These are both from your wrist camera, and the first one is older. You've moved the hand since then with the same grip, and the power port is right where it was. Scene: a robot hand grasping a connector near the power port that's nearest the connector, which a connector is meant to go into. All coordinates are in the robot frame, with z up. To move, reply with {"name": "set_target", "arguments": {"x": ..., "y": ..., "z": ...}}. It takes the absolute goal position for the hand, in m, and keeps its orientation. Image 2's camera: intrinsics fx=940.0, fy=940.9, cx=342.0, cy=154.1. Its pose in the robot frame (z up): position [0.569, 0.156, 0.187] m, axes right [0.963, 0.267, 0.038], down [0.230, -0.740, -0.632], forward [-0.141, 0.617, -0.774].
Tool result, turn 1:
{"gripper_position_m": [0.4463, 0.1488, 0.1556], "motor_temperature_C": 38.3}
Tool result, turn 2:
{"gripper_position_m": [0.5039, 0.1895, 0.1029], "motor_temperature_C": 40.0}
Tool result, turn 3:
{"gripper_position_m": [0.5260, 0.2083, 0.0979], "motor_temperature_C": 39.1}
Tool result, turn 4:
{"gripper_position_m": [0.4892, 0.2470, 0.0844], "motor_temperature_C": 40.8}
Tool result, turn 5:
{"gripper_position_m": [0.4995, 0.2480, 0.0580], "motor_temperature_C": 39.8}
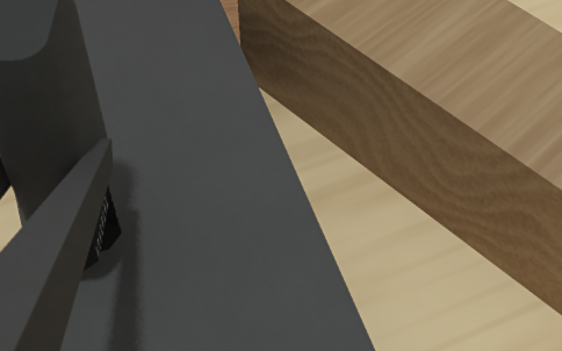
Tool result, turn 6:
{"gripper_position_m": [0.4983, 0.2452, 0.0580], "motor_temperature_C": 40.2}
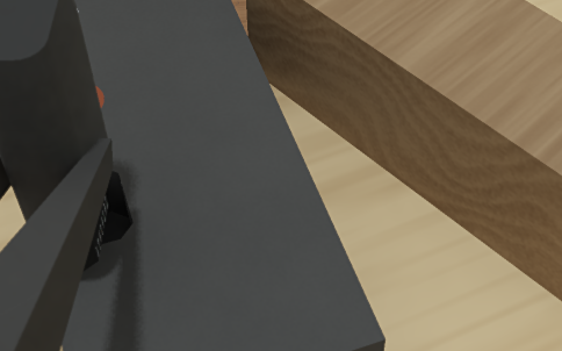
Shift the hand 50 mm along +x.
{"name": "set_target", "arguments": {"x": 0.5483, "y": 0.2452, "z": 0.0580}}
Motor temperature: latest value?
40.2 C
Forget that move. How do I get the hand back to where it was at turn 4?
{"name": "set_target", "arguments": {"x": 0.4892, "y": 0.2470, "z": 0.0844}}
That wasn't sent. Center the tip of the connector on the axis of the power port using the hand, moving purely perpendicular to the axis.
{"name": "set_target", "arguments": {"x": 0.4978, "y": 0.2550, "z": 0.0580}}
